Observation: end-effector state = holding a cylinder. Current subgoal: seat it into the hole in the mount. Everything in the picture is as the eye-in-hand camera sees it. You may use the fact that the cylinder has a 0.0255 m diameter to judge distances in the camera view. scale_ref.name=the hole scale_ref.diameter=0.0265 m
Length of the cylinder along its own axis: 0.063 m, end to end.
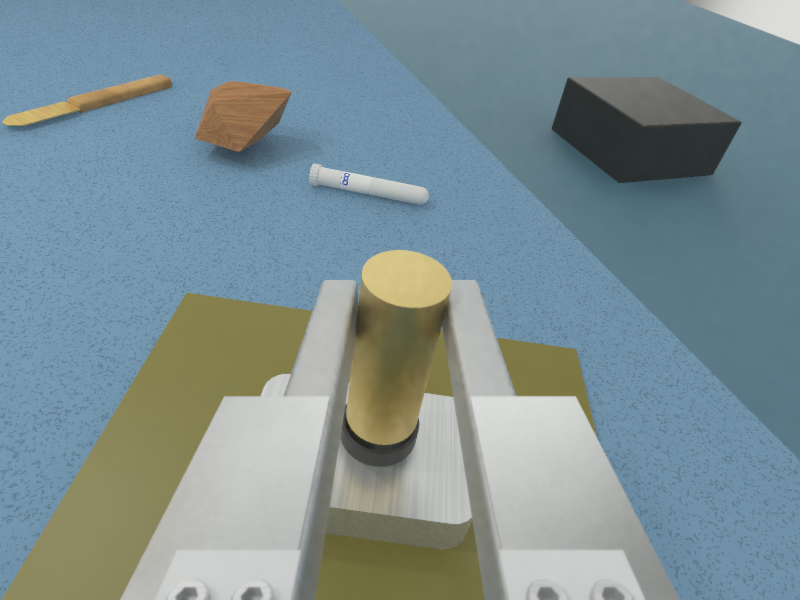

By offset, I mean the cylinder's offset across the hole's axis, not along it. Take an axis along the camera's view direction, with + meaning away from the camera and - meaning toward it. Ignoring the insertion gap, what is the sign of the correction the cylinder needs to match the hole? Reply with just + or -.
+

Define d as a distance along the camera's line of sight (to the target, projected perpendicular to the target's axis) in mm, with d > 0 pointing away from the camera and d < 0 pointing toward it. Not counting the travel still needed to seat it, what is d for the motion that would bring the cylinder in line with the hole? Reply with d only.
2.8

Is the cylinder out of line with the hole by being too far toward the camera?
Yes
